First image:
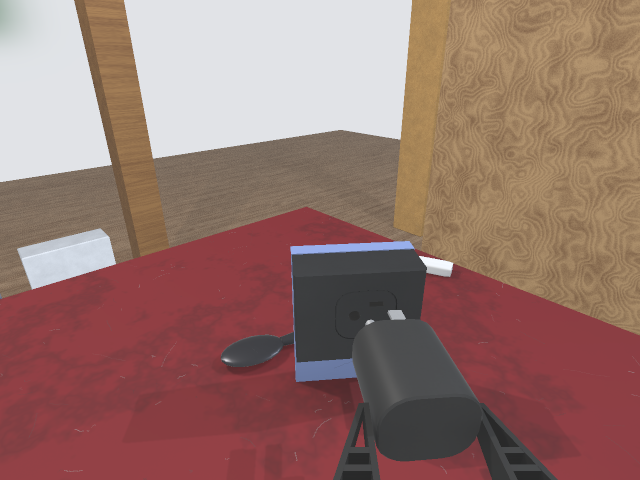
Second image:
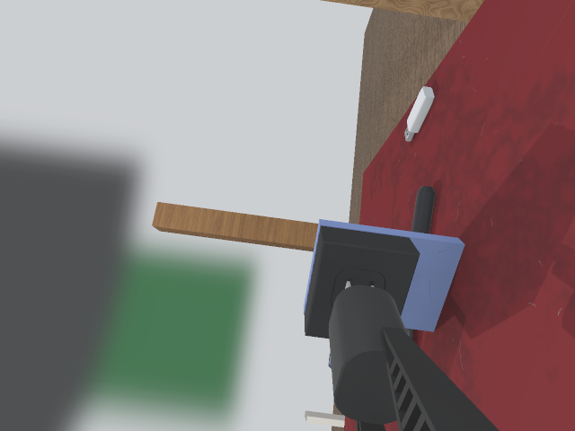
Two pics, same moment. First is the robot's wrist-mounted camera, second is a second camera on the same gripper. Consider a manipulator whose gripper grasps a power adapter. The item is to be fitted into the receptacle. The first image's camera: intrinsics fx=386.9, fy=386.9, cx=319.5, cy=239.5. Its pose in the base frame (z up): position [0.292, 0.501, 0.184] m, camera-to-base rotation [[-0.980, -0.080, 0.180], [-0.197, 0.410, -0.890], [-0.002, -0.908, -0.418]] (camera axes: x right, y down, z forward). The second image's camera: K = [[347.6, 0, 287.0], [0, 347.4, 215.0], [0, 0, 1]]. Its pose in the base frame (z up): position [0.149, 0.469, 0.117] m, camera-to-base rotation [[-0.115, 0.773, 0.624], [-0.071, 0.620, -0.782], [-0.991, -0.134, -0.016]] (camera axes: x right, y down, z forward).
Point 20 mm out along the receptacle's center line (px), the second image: [363, 315]
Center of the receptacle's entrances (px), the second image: [357, 292]
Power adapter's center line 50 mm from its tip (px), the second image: [372, 367]
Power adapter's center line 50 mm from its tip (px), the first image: [418, 404]
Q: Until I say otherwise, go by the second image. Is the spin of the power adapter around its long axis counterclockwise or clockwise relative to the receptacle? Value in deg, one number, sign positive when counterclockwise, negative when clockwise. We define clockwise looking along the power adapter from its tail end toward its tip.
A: -2
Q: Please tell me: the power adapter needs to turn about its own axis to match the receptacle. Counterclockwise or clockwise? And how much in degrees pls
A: Counterclockwise, 2°
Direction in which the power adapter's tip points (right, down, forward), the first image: [-0.11, -0.39, 0.91]
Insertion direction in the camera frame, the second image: [0.03, -0.37, 0.93]
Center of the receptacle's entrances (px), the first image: [366, 315]
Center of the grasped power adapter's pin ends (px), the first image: [382, 322]
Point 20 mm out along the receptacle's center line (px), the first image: [375, 341]
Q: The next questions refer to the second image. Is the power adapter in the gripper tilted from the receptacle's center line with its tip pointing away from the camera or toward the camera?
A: Away
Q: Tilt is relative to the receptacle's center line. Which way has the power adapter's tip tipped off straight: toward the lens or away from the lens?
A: Away from the lens, by 2°.
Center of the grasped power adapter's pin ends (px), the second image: [356, 296]
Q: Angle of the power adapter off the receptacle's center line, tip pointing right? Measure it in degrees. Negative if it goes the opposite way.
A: 1
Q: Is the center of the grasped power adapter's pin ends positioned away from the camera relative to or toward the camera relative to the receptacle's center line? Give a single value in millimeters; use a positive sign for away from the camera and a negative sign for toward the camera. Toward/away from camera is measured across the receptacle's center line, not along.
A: -6.2
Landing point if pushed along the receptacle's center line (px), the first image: [376, 308]
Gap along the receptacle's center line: 11.6 mm
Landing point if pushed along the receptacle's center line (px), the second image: [353, 284]
